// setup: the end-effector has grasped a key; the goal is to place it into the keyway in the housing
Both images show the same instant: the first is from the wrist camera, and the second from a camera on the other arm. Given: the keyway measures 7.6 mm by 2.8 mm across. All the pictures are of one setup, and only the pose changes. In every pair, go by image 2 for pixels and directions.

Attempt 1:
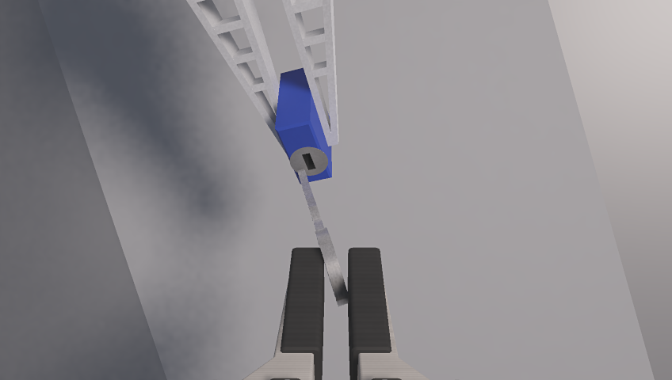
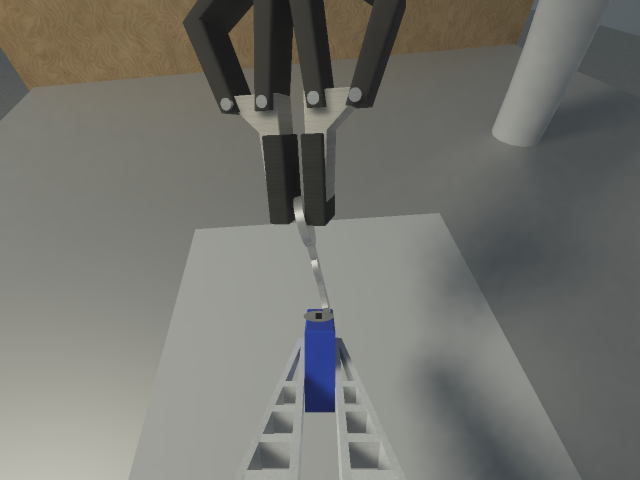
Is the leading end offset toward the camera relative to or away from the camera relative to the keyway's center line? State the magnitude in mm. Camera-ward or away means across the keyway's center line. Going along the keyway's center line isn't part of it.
Away, 3.5 mm
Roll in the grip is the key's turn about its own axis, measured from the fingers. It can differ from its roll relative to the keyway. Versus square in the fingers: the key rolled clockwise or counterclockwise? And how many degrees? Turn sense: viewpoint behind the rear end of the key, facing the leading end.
Counterclockwise, 8.9 degrees
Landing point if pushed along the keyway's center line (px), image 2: (327, 313)

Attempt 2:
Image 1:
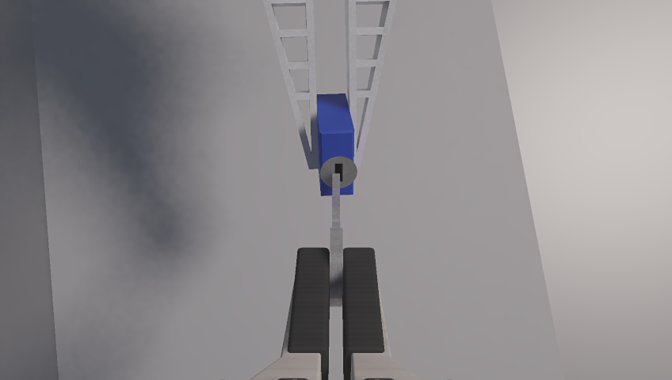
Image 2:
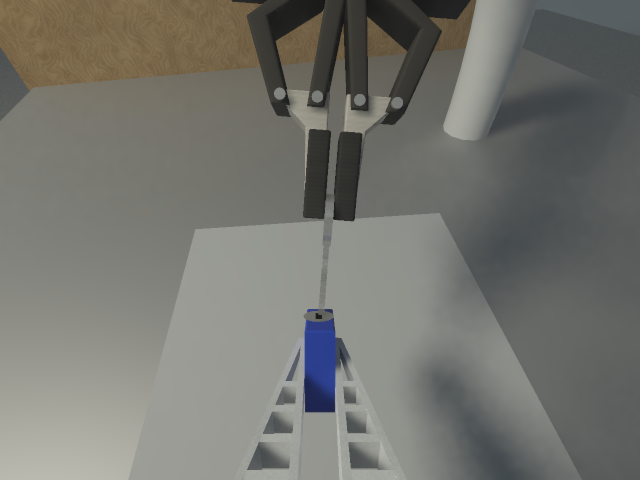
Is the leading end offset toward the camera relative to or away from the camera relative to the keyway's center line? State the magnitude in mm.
Away, 1.0 mm
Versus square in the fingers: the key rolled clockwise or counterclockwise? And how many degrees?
Clockwise, 0.6 degrees
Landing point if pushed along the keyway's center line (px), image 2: (321, 315)

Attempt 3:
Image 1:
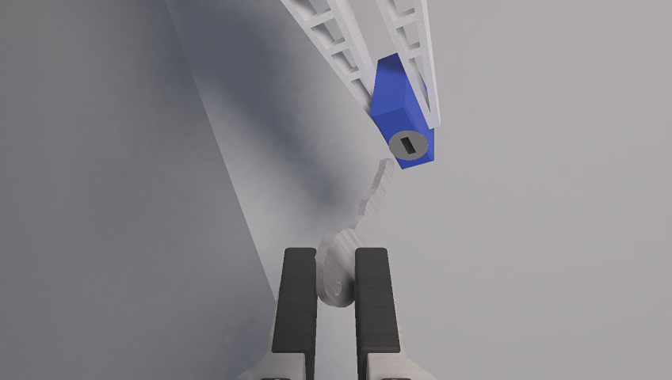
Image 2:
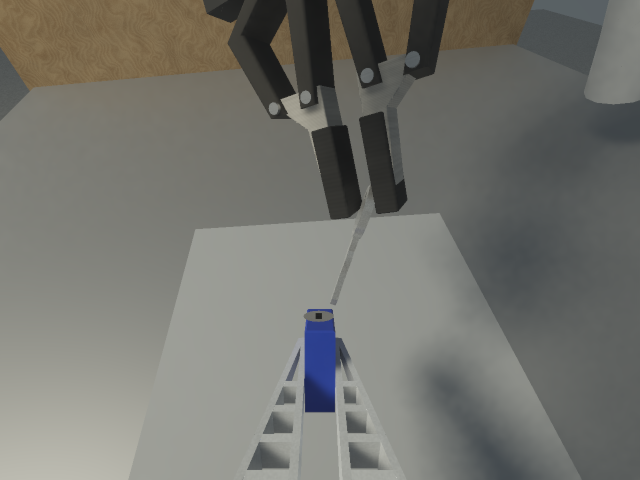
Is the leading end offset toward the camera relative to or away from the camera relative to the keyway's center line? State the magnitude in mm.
Toward, 0.6 mm
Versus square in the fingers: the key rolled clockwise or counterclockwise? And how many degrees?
Counterclockwise, 28.1 degrees
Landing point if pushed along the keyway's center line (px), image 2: (332, 316)

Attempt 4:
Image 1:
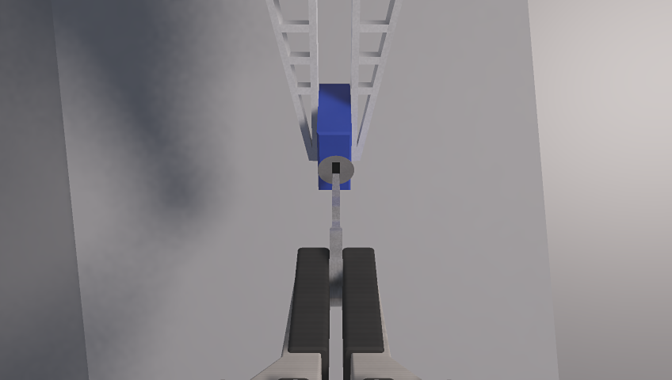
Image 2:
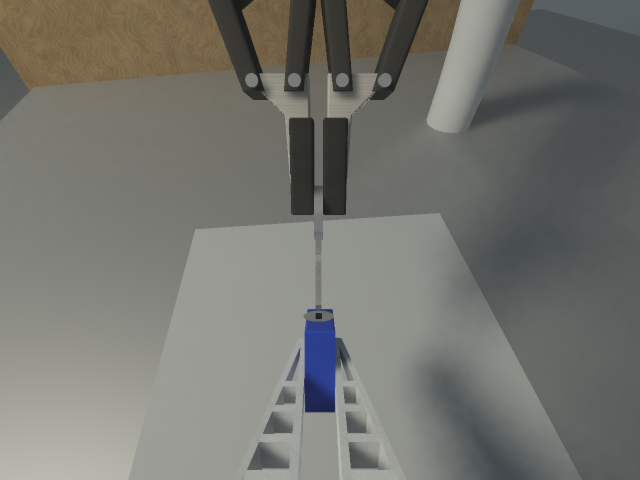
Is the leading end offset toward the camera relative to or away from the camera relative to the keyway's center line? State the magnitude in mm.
0.0 mm
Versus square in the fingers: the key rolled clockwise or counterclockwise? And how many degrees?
0.0 degrees
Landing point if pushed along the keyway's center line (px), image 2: (318, 316)

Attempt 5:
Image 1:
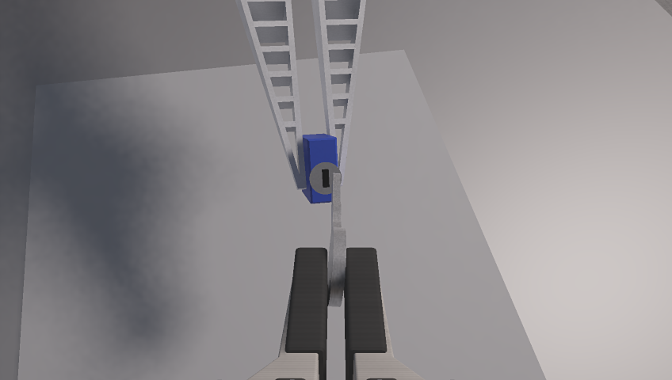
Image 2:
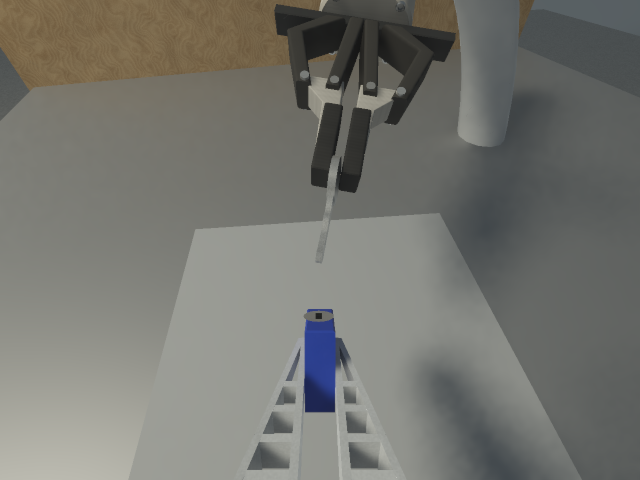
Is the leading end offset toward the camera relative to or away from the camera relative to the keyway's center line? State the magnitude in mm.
Toward, 4.3 mm
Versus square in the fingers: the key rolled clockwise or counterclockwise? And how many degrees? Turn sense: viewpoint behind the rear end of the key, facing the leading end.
Clockwise, 5.3 degrees
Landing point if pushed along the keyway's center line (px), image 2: (318, 319)

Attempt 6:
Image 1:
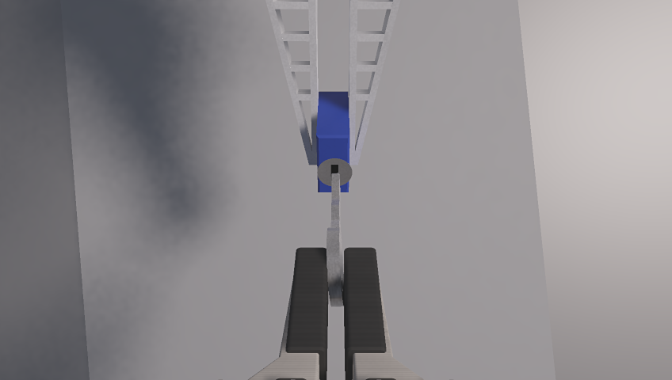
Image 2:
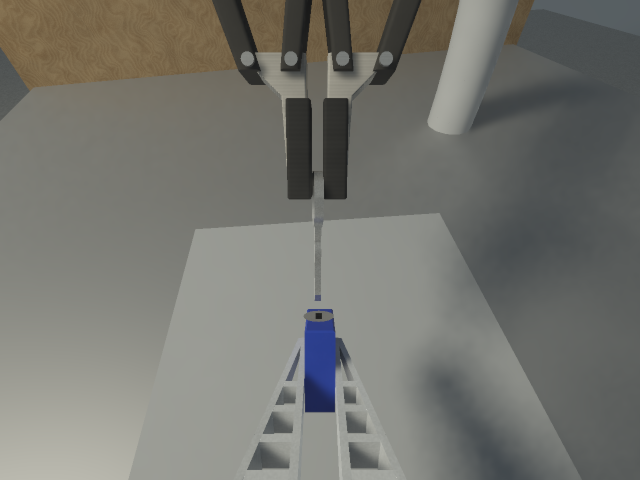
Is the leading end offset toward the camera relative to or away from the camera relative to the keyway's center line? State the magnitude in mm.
Toward, 5.3 mm
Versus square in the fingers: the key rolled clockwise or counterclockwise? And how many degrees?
Counterclockwise, 4.1 degrees
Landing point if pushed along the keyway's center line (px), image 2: (317, 320)
